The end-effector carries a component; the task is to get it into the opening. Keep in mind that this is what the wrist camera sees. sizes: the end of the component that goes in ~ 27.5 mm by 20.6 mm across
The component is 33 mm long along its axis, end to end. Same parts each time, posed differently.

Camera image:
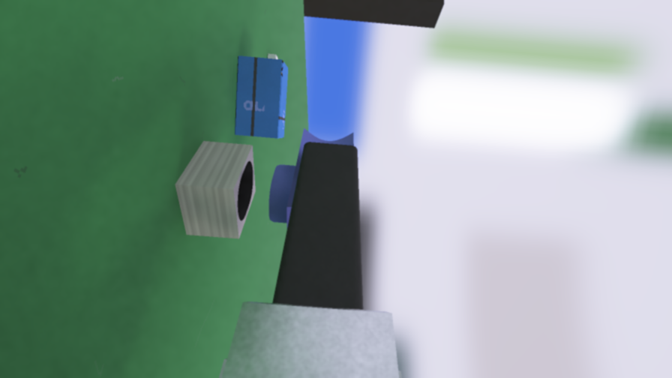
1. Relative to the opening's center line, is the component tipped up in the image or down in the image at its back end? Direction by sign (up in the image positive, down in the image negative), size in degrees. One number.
0
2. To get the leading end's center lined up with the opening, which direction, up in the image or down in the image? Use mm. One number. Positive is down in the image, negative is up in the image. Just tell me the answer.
0
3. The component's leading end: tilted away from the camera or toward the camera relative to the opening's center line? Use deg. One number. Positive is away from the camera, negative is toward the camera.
0
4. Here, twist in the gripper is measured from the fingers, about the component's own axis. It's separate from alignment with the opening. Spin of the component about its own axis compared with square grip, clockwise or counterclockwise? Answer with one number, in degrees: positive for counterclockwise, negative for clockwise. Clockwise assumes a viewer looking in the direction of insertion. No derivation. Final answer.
0
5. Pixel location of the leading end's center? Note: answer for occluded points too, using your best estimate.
x=274, y=192
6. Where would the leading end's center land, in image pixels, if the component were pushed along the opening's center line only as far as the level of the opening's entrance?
x=246, y=190

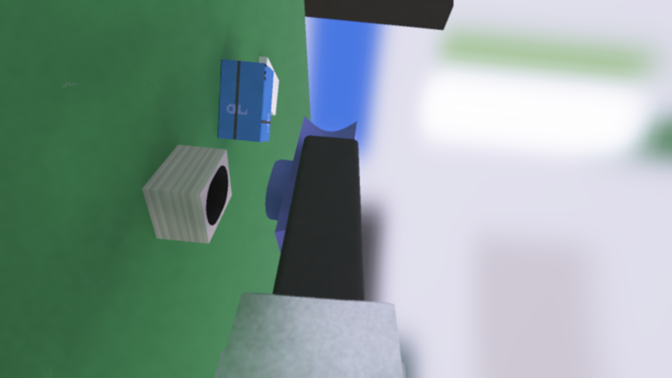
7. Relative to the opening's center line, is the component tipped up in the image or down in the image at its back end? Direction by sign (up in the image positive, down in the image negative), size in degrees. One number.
-1
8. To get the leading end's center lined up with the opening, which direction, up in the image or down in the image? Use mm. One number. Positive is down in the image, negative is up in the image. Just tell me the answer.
+5
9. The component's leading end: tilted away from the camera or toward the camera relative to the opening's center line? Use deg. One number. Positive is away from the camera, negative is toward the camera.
+4
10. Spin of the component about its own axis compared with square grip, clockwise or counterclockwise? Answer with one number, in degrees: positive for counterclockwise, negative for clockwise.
+19
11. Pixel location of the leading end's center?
x=273, y=188
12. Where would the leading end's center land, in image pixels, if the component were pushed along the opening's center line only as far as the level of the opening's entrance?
x=220, y=183

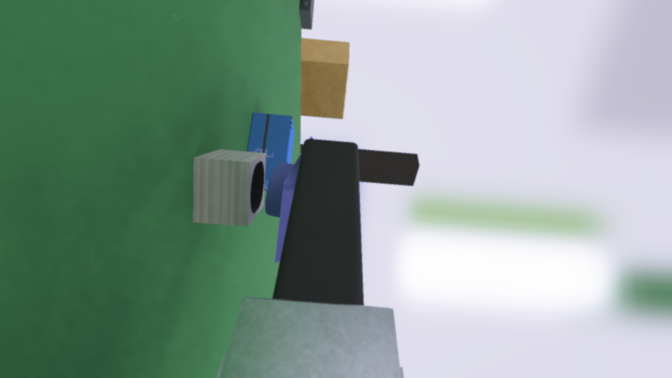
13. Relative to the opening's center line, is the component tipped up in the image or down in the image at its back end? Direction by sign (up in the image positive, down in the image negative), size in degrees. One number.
-6
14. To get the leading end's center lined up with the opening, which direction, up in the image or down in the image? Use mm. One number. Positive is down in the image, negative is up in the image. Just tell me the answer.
0
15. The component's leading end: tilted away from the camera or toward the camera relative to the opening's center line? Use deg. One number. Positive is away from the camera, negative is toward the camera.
+3
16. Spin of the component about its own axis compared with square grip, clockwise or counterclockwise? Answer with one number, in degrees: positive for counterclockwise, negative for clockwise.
-12
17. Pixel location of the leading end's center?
x=273, y=187
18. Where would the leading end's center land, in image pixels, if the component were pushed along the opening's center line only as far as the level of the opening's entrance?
x=257, y=186

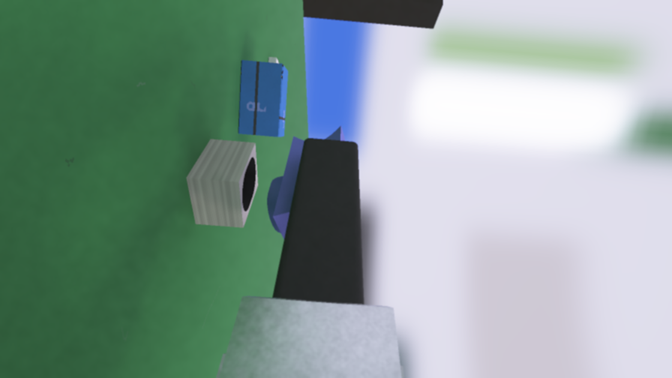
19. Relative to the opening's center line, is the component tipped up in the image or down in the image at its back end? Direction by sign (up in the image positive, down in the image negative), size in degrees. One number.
+15
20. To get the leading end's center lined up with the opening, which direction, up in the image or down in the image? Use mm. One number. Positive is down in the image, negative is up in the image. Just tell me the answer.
-9
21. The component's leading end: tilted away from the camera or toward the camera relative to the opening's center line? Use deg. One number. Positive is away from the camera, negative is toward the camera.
+12
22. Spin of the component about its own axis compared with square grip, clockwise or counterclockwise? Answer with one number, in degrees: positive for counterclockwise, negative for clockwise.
0
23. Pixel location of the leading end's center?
x=277, y=205
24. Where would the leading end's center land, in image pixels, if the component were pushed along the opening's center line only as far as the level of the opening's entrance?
x=242, y=202

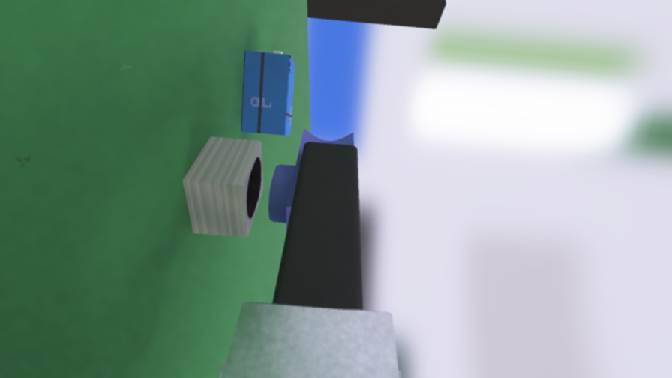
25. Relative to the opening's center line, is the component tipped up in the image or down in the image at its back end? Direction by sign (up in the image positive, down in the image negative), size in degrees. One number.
0
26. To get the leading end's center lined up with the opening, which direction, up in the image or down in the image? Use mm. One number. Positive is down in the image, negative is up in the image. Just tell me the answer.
-1
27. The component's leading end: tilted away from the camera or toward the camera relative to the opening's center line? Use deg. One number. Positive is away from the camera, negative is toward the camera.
0
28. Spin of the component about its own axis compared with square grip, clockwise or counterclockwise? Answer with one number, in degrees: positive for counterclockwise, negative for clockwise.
0
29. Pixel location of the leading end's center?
x=274, y=192
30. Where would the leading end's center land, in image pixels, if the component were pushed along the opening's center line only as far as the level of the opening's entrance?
x=256, y=191

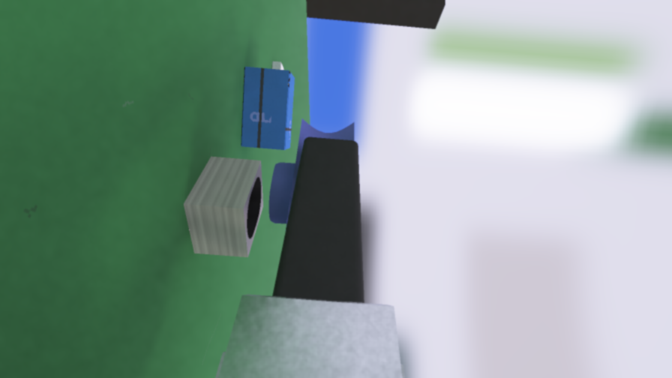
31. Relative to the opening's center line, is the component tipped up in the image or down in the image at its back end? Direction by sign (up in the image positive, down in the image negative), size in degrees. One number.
+1
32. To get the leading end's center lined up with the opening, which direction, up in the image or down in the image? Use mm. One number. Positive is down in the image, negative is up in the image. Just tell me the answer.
+7
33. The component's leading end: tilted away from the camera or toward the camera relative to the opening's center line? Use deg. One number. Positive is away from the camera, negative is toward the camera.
+1
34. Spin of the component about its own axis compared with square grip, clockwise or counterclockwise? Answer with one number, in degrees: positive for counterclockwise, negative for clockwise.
+16
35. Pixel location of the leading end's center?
x=274, y=192
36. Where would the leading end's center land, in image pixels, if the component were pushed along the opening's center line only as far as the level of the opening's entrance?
x=257, y=190

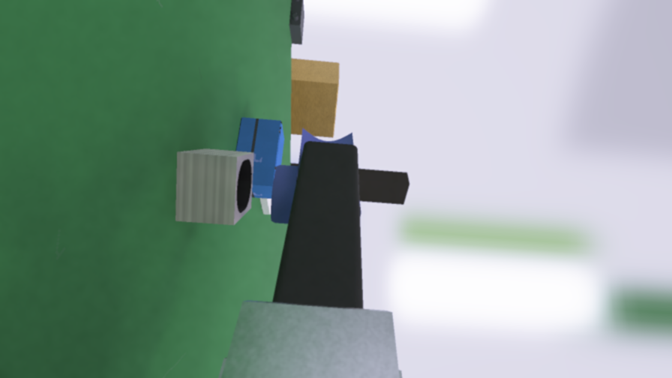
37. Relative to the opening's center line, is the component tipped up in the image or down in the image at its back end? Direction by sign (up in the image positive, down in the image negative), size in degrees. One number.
0
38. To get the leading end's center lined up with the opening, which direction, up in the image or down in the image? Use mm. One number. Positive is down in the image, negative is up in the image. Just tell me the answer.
-2
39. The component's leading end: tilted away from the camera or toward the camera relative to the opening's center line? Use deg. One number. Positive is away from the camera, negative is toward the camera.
-2
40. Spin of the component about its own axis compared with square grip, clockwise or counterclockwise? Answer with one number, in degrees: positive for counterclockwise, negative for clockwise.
0
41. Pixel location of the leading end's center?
x=274, y=193
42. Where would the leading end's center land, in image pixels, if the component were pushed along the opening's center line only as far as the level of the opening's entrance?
x=246, y=190

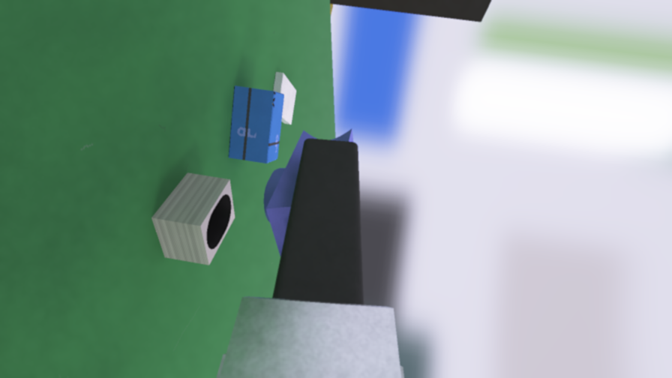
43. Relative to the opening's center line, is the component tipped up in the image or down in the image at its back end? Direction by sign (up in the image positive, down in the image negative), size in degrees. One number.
+8
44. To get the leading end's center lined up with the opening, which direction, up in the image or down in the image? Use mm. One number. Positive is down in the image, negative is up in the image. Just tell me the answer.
+16
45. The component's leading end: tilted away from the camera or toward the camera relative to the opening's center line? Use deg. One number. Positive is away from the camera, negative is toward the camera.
+8
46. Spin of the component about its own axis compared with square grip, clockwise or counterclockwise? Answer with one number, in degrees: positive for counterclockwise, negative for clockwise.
+1
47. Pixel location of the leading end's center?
x=274, y=195
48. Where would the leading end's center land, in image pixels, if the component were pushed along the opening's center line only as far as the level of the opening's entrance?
x=216, y=186
